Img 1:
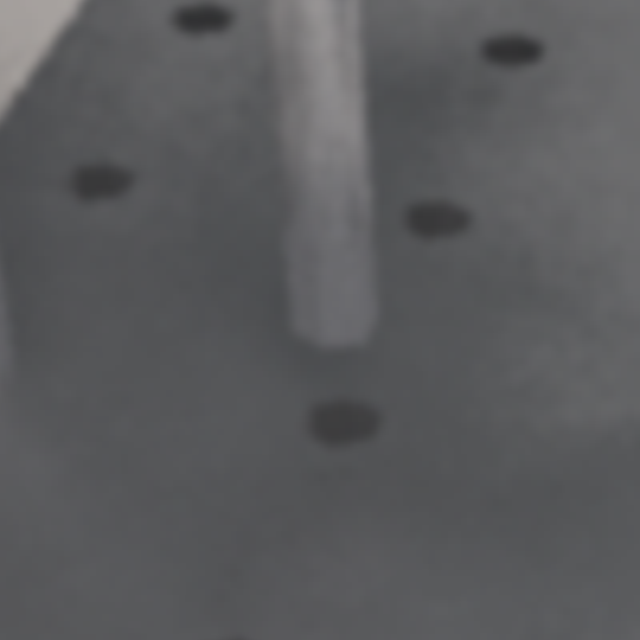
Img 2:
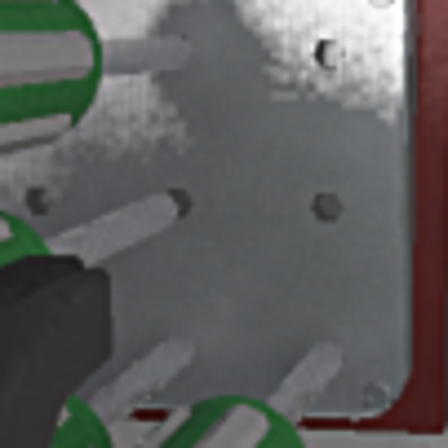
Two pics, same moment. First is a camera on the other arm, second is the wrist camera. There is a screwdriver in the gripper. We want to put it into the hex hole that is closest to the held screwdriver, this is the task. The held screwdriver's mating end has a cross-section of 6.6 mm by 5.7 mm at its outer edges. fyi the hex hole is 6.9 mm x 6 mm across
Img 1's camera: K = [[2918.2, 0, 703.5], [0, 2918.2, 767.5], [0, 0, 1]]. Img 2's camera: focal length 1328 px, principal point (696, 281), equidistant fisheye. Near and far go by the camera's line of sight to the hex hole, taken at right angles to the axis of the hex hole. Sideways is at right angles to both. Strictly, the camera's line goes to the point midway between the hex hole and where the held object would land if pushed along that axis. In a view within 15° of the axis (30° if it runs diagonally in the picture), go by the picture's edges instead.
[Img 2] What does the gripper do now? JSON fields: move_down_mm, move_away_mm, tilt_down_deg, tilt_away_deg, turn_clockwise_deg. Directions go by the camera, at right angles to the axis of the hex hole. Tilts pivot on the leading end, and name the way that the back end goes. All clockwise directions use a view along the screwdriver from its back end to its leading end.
{"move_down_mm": 0.0, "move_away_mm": 0.0, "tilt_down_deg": 0, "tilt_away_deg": 0, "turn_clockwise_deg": 0}
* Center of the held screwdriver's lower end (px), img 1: (335, 328)
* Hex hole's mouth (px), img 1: (342, 422)
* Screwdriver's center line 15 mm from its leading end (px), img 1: (322, 154)
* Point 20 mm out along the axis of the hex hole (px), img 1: (326, 199)
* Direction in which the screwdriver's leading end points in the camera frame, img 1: [-0.02, 0.75, 0.66]
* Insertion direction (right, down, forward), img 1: [-0.02, 0.75, 0.66]
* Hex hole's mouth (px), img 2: (177, 203)
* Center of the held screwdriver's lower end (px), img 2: (163, 209)
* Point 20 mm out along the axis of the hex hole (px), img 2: (144, 217)
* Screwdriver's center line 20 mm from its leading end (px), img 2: (129, 225)
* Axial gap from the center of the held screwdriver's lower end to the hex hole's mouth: 0.9 cm
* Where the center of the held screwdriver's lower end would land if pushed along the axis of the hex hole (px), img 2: (177, 203)
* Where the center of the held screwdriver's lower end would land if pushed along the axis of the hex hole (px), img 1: (342, 422)
